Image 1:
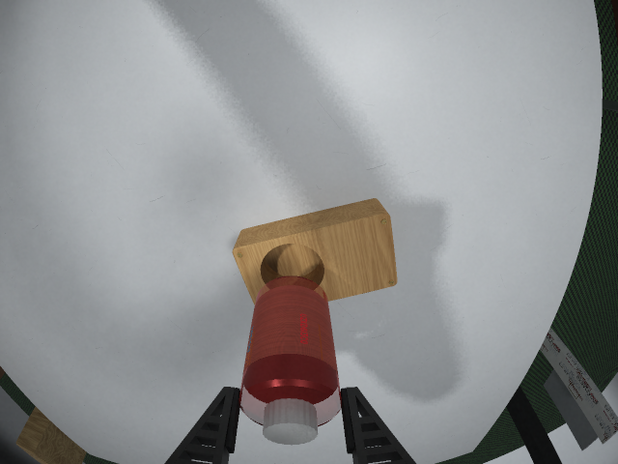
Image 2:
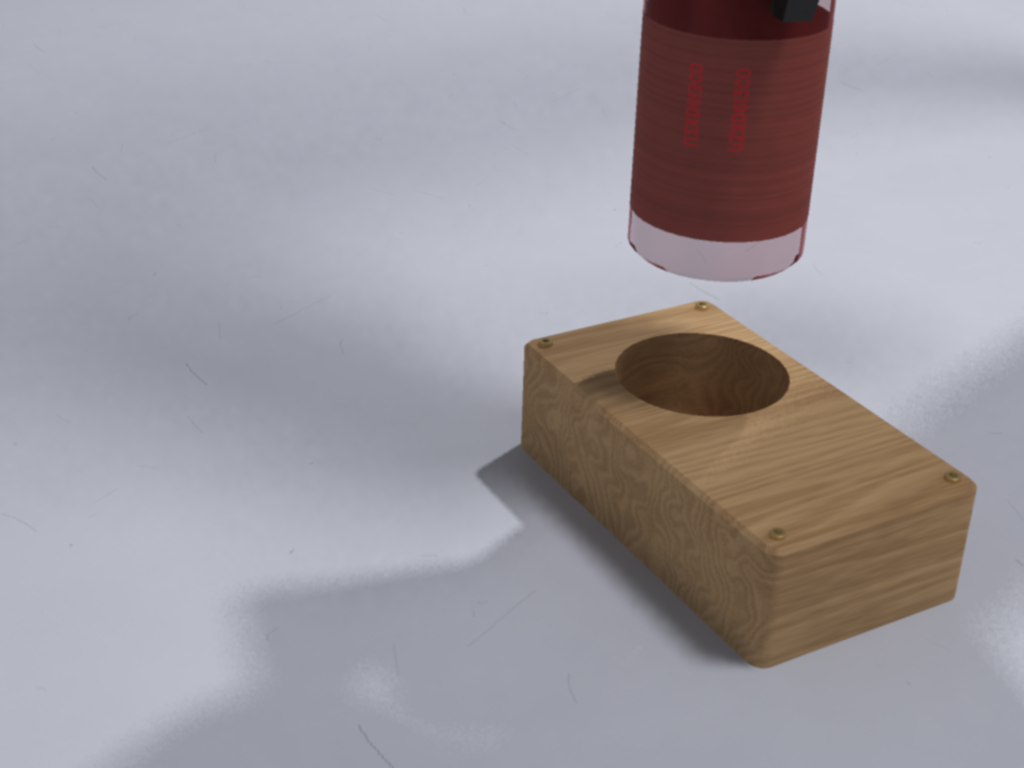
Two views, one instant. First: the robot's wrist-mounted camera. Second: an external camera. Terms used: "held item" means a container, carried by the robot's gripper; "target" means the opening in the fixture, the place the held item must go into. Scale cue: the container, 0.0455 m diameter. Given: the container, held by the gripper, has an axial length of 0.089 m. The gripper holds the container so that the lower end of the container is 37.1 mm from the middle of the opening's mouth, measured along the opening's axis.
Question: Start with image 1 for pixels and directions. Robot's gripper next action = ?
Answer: It's lined up and straight, so push it straight in.

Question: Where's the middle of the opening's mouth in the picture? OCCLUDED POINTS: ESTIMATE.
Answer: (292, 271)

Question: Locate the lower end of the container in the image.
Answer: (291, 303)

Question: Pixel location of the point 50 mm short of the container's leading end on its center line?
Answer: (290, 365)

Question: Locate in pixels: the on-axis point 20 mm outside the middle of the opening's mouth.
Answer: (291, 287)

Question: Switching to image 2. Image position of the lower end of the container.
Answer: (714, 247)

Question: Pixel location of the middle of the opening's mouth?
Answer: (701, 372)

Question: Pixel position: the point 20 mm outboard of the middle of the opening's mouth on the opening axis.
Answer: (708, 306)

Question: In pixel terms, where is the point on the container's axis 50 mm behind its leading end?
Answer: (733, 59)

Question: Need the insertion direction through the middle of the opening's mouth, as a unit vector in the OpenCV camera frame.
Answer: [-0.03, 0.87, 0.49]

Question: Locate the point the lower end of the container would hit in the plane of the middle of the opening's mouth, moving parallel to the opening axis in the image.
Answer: (702, 373)

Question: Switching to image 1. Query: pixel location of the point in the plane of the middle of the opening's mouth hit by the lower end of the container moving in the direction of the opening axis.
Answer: (292, 271)
